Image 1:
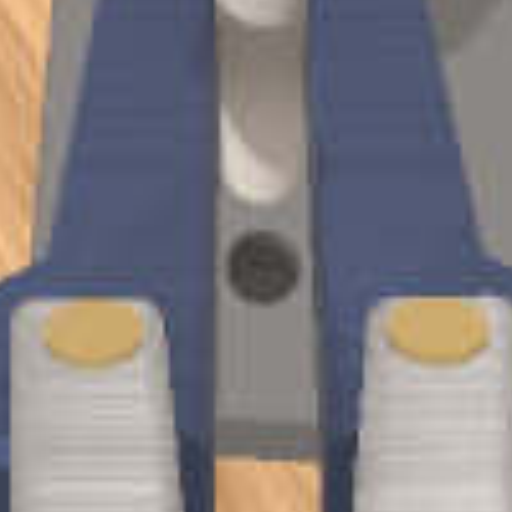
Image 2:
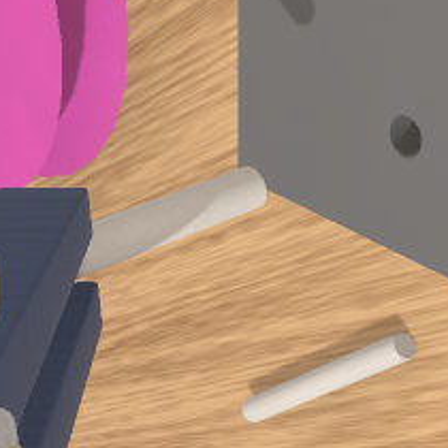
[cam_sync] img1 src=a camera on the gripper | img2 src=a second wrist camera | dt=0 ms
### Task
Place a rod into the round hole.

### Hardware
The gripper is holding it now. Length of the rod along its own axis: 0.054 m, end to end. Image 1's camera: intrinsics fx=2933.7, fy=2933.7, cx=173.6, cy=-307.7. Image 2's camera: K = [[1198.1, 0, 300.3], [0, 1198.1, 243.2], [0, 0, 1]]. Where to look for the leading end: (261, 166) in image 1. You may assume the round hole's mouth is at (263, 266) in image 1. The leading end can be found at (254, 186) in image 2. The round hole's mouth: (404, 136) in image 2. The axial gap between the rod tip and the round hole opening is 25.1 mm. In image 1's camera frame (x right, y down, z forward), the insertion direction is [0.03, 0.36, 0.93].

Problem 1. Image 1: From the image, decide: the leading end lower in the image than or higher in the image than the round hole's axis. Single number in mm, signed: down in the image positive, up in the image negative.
-2.7
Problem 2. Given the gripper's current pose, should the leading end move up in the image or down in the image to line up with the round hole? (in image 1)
Down
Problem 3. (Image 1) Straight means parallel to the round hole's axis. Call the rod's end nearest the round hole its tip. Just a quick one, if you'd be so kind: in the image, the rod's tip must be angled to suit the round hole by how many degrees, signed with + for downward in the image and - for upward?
-2°
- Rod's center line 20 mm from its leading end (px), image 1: (261, 94)
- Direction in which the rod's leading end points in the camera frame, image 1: [0.03, 0.38, 0.92]
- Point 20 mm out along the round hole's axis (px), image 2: (298, 179)
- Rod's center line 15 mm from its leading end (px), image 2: (157, 223)
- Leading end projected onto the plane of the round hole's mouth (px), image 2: (389, 131)
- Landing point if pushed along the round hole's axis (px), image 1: (262, 231)
